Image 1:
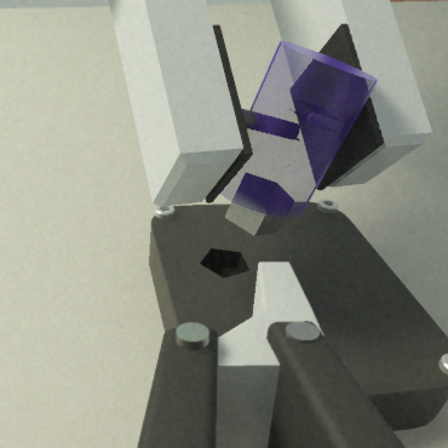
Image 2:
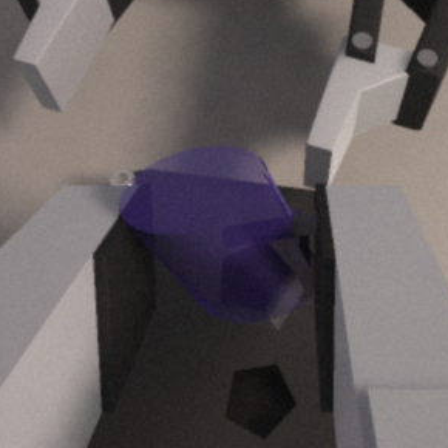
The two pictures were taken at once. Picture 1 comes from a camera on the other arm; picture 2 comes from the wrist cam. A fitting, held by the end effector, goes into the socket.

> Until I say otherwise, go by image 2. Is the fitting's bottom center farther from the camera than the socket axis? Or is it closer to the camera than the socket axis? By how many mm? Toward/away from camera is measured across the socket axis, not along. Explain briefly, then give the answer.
Image 2: bottom at (268,296), socket at (259,398)
Image 1: bottom at (249,221), socket at (224,262)
Let g be the gap along the axis, d the offset away from image 2's camera, and s the offset to the right in image 2
s ≈ 3.5 mm
In image 2 it looks 17.2 mm out along the axis: 0.29 g + 0.96 d - 0.04 s = 17.2
In image 1 it looks 10.8 mm out along the axis: 0.81 g - 0.47 d - 0.35 s = 10.8
Solving: g = 21.5 mm, d = 11.6 mm
So: Farther, 11.6 mm
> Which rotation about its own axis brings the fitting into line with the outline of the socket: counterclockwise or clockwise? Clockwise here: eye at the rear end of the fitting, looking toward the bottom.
Clockwise
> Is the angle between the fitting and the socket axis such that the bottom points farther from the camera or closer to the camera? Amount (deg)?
Closer, 3 degrees
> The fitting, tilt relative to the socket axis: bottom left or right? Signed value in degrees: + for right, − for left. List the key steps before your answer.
Bottom at (268,296)
30 mm back along its center line: (211,216)
If it were straight, that would be at (262,216)
The difference has a component of 51.1 px left
At about 6.28 px/mm, that's 51.1 / 6.28 = 8.1 mm
Its rear end leans asin(8.1 / 30) = 16° that way, so its bottom points right
So: 16
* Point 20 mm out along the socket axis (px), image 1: (235,202)
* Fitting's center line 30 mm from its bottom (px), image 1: (309,101)
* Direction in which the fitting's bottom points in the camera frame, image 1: [-0.33, 0.76, 0.57]
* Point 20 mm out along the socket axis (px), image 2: (255,364)
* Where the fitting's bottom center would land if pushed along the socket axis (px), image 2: (270,339)
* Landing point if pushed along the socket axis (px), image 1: (235,288)
